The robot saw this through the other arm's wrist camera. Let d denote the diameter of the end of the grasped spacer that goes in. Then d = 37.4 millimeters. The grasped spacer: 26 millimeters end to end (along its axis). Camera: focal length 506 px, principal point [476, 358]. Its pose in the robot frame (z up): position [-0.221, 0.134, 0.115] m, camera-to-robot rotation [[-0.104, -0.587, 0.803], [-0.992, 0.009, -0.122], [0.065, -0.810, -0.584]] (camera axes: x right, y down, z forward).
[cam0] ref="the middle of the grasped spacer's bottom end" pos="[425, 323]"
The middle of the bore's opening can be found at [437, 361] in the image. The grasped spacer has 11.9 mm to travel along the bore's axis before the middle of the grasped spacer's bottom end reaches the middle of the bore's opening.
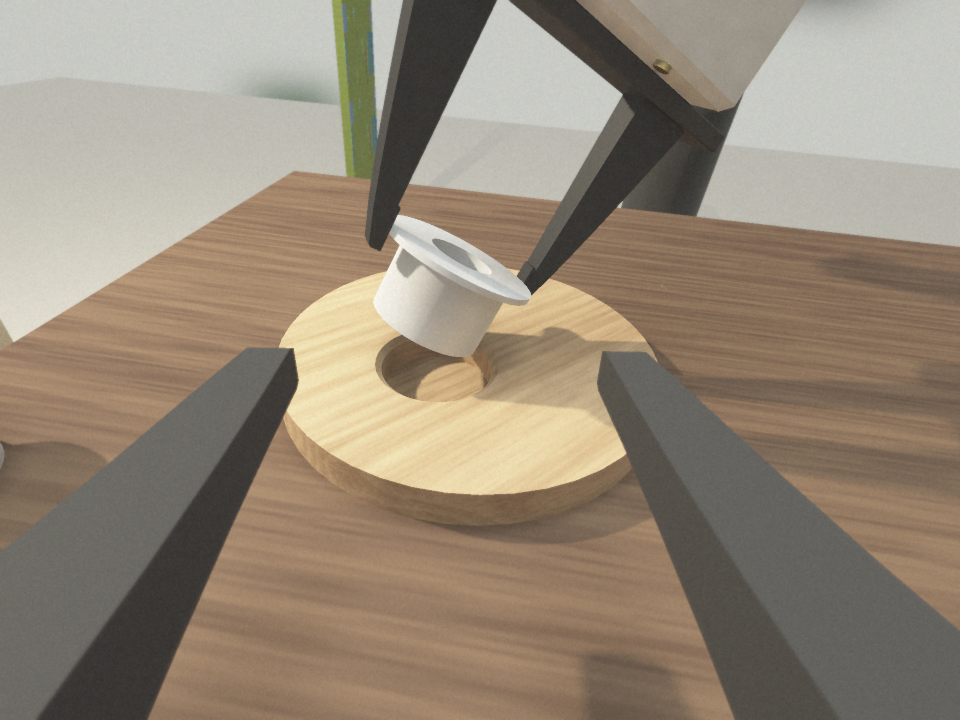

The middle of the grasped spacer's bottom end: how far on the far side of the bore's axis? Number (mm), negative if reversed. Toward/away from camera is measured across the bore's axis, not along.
5.2
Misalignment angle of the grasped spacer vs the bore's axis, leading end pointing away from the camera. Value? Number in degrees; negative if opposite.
-10
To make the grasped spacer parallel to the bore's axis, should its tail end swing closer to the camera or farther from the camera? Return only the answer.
Closer
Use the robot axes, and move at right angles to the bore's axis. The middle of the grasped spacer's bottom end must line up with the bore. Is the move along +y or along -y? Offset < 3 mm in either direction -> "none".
-y
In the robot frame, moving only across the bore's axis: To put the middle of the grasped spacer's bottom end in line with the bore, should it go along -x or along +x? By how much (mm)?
5.3 mm -x
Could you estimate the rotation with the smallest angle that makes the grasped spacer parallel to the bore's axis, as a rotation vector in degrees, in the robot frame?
[-26, -8, 0]
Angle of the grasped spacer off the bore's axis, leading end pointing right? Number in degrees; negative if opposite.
-26
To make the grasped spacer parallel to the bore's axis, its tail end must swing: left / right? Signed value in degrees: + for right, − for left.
-26
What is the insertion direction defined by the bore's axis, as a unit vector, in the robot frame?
[0.00, 0.00, -1.00]
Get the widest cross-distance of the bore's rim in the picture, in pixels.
111
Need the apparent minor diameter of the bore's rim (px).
66
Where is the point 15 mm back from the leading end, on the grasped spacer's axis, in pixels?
[446, 285]
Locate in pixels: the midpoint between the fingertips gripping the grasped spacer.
[448, 275]
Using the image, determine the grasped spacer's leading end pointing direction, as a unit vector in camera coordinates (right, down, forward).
[-0.48, 0.80, 0.35]
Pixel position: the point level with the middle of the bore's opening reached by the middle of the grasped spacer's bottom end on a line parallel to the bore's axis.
[425, 352]
